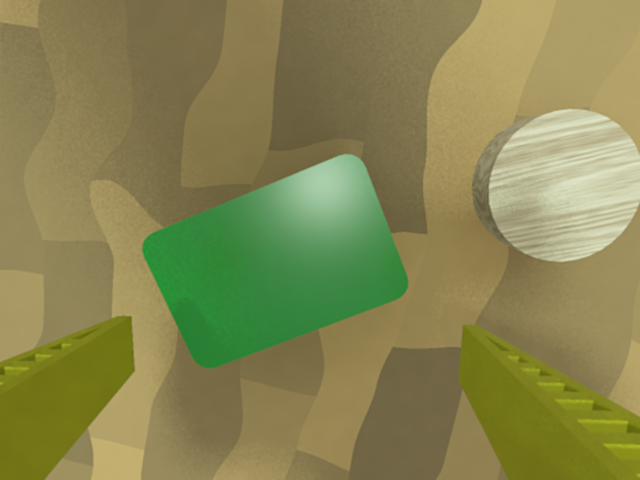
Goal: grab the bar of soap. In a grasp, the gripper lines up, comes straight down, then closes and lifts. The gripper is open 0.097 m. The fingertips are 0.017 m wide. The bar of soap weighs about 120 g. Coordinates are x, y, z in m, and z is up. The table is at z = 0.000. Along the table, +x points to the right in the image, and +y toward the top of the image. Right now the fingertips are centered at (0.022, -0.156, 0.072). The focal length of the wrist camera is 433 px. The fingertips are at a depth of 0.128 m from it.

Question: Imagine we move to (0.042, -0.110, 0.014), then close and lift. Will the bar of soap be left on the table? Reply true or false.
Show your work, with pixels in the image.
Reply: Open fingertips: (238, 181) and (476, 185)
Their height above the table: 0.014 m
Way in: a finger hits the bar of soap at (220, 204).
Answer: true
